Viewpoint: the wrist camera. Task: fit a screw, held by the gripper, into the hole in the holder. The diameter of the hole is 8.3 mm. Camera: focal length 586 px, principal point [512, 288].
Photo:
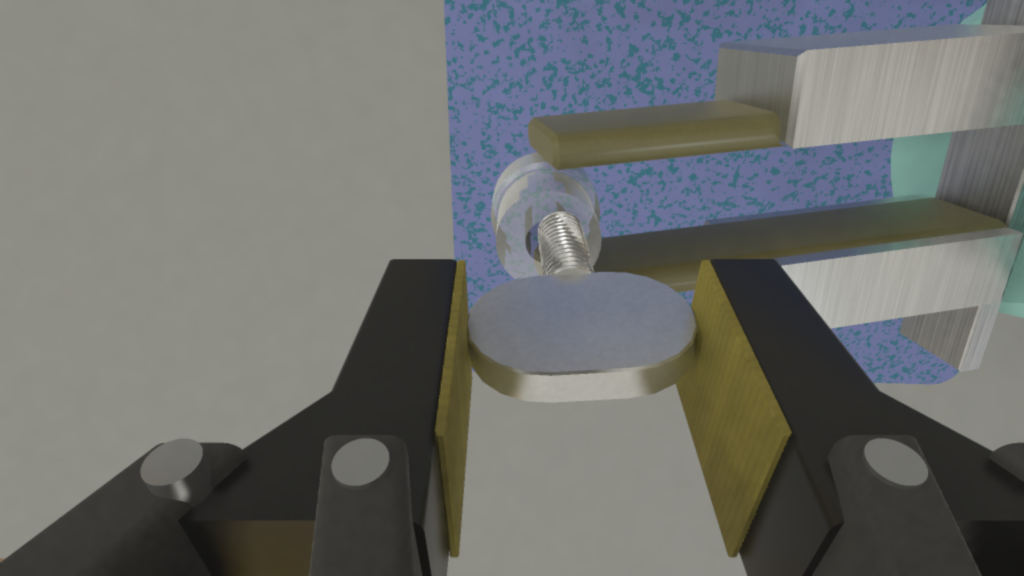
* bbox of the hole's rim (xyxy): [525, 220, 571, 263]
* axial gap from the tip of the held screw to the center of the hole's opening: 0.7 mm

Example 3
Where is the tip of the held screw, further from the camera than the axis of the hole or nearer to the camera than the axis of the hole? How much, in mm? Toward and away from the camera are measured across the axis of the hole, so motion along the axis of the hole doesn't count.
2.2 mm nearer

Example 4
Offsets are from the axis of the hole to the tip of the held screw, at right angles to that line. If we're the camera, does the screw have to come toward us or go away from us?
away from us

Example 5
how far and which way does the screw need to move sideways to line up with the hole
2.2 mm left

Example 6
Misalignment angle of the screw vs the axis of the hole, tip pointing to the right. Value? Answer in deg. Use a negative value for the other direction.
-1.1
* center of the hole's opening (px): [548, 242]
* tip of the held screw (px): [559, 230]
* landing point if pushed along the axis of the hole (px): [559, 229]
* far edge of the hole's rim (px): [551, 263]

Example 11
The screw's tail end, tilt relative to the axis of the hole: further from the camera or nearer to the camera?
further

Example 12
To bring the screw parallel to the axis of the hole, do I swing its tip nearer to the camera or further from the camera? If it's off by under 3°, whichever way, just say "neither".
further
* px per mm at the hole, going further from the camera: 5.2
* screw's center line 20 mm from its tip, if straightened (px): [567, 278]
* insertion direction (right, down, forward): [0.01, -0.44, 0.90]
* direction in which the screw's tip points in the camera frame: [-0.03, -0.57, 0.82]
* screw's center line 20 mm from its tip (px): [572, 296]
